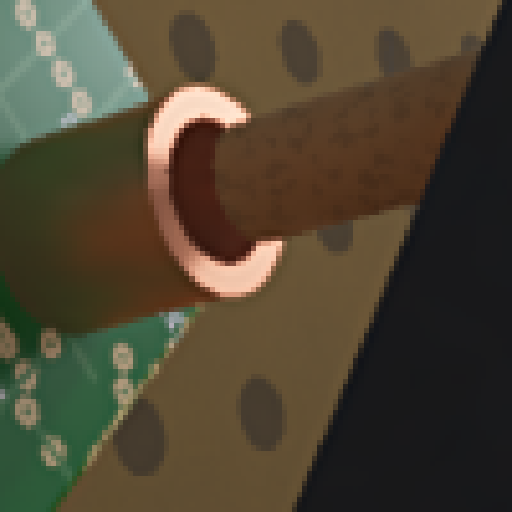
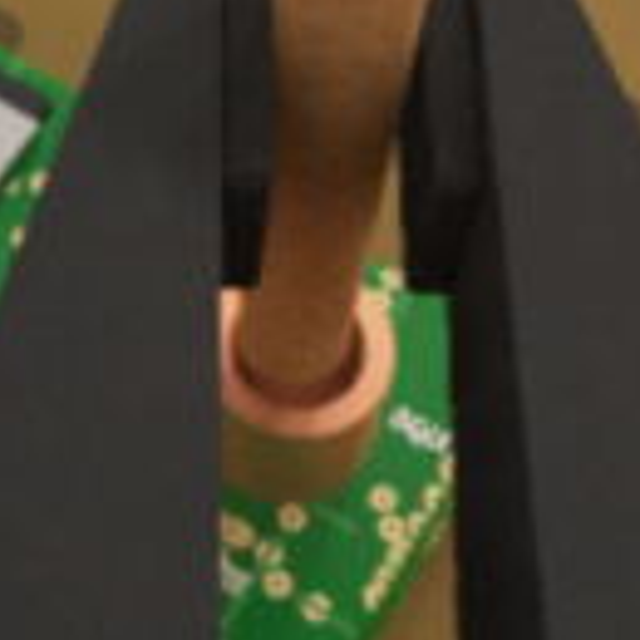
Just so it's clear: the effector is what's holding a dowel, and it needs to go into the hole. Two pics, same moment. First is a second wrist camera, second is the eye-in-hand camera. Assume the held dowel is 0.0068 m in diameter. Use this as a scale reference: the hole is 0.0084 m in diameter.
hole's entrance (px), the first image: (217, 190)
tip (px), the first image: (253, 181)
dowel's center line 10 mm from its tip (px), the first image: (406, 138)
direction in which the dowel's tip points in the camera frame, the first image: [-0.84, 0.26, 0.47]
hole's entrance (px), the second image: (297, 346)
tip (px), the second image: (292, 332)
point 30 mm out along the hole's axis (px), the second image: (342, 89)
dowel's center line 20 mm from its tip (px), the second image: (320, 168)
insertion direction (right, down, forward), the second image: [0.00, 0.54, 0.84]
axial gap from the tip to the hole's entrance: 0.3 cm
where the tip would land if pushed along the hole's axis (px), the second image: (289, 353)
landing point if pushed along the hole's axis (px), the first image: (210, 194)

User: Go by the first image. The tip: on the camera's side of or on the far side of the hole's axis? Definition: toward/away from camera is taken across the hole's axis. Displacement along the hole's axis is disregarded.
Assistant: camera's side

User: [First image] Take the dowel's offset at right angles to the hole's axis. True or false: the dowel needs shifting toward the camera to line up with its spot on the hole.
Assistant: False
